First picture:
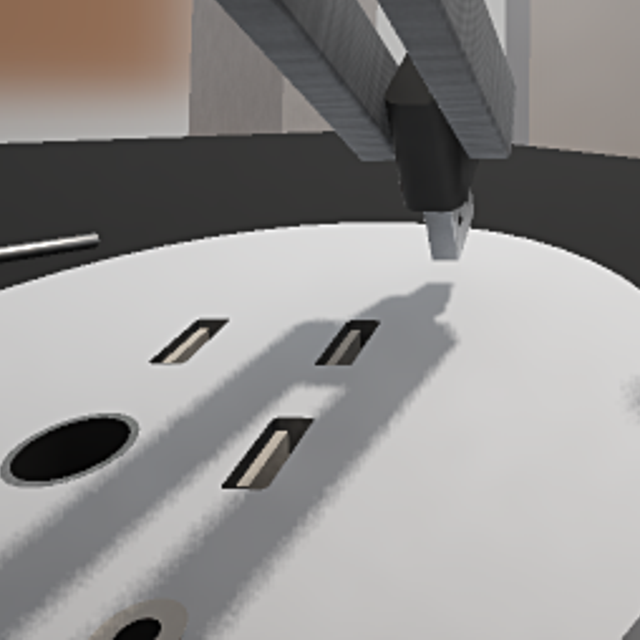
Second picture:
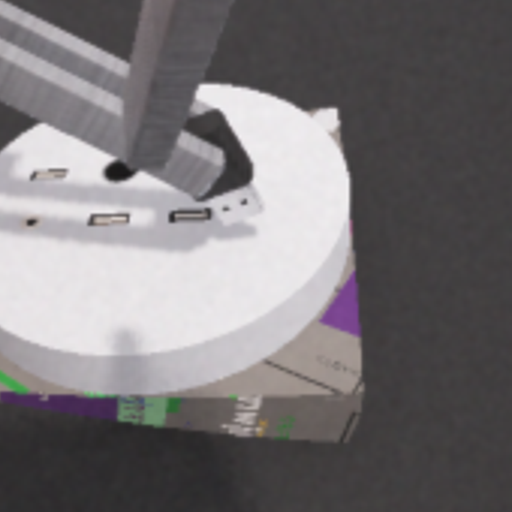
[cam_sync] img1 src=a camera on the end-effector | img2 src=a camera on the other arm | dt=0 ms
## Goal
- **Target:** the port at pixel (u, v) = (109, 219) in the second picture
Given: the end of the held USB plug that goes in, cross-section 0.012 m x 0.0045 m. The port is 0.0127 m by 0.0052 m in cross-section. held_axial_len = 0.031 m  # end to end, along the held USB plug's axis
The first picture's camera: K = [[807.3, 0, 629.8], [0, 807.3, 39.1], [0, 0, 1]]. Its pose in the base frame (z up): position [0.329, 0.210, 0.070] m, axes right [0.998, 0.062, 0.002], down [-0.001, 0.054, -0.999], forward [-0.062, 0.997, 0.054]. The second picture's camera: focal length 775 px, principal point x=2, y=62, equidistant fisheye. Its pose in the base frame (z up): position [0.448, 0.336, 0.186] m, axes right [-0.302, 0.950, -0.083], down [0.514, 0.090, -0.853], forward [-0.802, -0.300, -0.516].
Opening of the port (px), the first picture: x=270, y=451
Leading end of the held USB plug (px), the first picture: x=453, y=235
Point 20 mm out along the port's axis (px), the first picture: x=258, y=287
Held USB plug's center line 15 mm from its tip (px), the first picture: x=442, y=161
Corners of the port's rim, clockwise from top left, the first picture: x=273, y=417, x=315, y=417, x=266, y=489, x=218, y=488
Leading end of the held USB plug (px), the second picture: x=244, y=214
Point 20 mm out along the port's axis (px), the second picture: x=95, y=167
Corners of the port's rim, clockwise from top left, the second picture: x=90, y=214, x=131, y=212, x=128, y=224, x=86, y=225
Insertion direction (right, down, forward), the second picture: [0.27, 0.85, 0.45]
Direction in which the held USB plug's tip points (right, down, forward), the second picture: [0.57, 0.76, 0.30]
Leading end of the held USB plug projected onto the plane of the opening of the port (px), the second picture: x=247, y=239
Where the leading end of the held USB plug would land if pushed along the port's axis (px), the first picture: x=455, y=289

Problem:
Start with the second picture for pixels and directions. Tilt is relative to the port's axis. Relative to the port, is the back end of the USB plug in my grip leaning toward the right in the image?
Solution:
No

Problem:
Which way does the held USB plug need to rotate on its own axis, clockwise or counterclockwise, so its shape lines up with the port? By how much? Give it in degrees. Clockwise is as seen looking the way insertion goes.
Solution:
0°

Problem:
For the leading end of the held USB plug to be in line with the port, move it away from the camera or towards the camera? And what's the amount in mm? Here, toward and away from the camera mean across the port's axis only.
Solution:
21 mm away

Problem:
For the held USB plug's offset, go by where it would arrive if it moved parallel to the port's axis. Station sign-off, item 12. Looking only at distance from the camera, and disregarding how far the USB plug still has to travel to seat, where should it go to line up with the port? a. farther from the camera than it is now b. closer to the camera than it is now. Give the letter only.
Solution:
a

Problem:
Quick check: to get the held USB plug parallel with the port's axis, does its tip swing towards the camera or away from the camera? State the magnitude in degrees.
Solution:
5° away

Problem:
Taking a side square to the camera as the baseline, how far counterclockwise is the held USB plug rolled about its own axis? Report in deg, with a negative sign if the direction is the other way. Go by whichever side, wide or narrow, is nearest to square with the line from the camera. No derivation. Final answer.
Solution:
-23

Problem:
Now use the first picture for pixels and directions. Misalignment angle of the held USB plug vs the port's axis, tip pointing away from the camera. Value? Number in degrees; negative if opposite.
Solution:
+19
